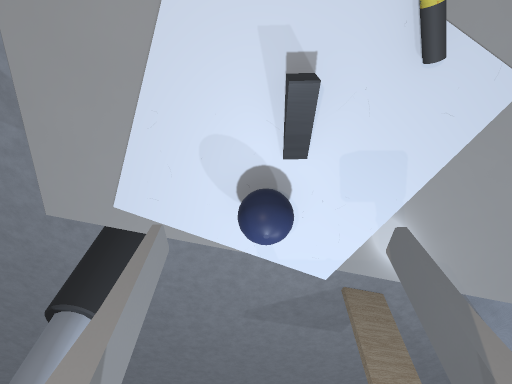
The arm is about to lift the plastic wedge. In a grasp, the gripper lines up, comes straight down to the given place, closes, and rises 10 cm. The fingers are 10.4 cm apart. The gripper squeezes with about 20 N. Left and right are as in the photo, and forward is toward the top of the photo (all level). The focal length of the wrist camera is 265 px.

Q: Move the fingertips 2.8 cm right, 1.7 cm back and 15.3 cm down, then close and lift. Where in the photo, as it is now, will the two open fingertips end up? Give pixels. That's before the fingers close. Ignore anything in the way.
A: (243, 137) and (350, 138)

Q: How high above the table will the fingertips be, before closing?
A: 0.5 cm

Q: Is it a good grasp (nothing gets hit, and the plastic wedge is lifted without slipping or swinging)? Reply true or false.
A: true
